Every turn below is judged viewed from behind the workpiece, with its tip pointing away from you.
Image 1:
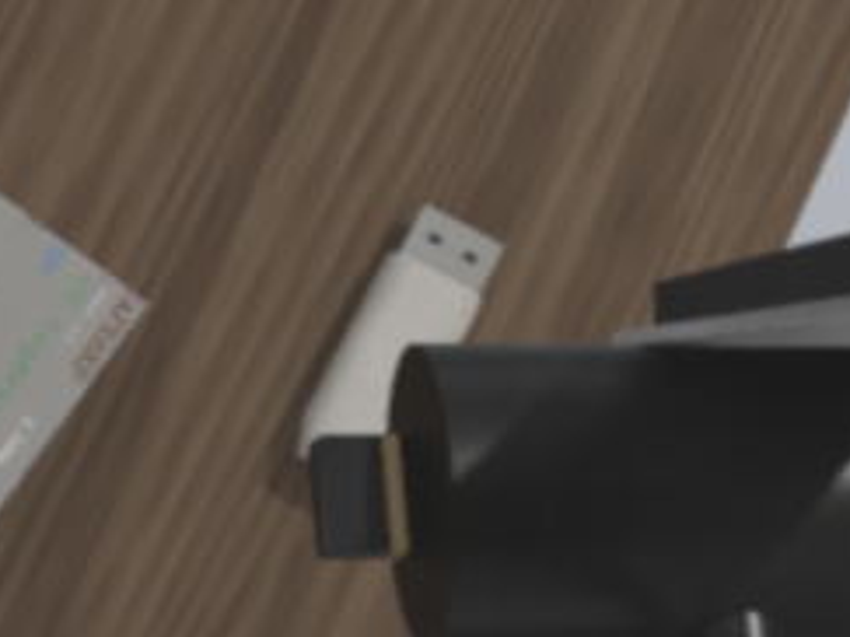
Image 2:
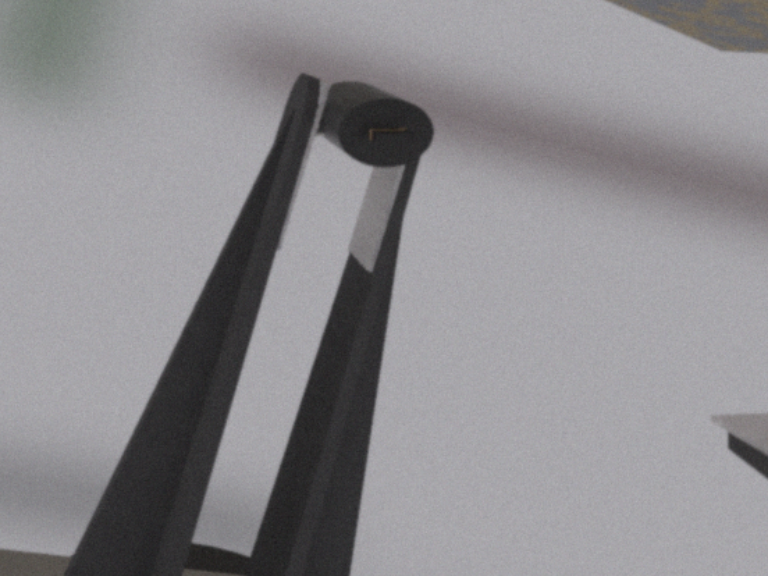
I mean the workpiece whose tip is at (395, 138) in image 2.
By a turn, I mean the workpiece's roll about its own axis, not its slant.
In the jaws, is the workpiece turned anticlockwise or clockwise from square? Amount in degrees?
clockwise, 16 degrees
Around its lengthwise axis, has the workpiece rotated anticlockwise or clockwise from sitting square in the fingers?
clockwise
